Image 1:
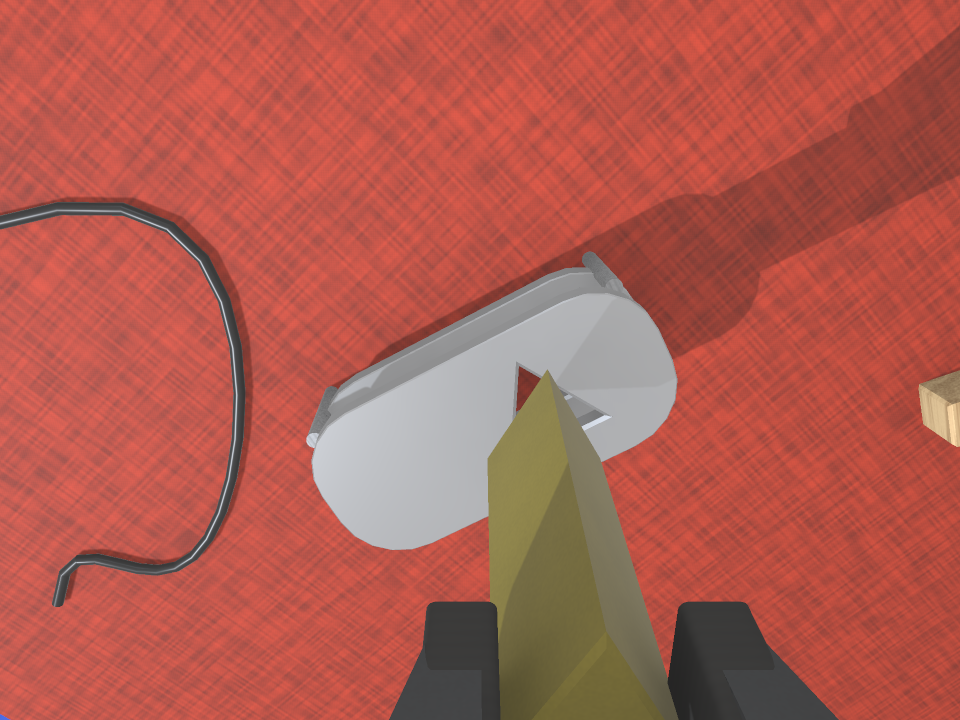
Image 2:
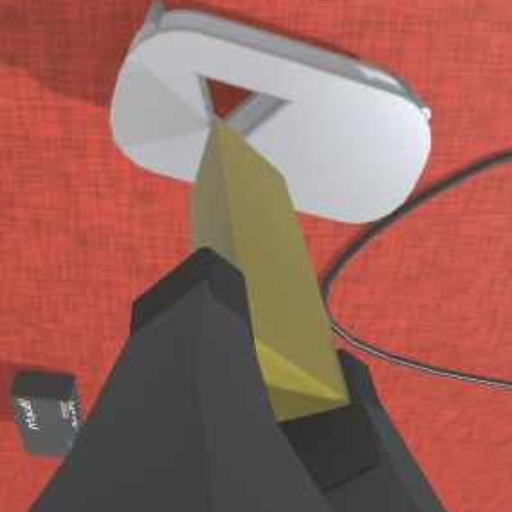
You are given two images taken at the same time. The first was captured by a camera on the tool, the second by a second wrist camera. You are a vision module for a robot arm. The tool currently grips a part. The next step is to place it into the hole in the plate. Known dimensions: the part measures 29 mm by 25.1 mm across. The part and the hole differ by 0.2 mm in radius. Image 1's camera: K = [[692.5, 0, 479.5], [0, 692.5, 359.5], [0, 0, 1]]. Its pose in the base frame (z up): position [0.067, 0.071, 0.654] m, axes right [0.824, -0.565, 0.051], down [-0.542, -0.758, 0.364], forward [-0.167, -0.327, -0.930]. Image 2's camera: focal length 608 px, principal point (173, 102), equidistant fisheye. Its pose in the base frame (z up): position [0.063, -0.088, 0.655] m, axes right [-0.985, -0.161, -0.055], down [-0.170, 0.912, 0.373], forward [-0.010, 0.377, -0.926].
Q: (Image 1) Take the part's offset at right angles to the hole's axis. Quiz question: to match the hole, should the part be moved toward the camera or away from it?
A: Away from it

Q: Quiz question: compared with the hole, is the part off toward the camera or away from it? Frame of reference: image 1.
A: Toward it

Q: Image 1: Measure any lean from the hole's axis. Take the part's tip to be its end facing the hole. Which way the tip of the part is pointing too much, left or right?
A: It points too much to the right.

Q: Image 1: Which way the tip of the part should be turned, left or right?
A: It should be turned to the left.

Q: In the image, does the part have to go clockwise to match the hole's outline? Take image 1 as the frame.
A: No.

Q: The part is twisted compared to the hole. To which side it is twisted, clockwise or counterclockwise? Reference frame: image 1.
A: Clockwise
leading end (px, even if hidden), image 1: (544, 427)
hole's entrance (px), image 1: (546, 416)
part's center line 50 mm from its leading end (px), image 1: (567, 555)
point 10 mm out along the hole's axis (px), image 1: (551, 432)
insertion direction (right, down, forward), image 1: [-0.05, -0.36, 0.93]
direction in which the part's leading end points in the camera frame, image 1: [0.00, -0.39, 0.92]
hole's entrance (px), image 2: (234, 113)
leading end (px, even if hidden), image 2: (229, 162)
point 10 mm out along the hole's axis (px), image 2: (235, 126)
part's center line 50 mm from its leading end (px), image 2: (247, 270)
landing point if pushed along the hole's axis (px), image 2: (227, 133)
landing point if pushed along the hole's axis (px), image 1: (534, 395)

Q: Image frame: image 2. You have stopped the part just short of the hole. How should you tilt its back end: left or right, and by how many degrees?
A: Left, 3°

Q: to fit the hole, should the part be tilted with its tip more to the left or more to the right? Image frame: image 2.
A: right
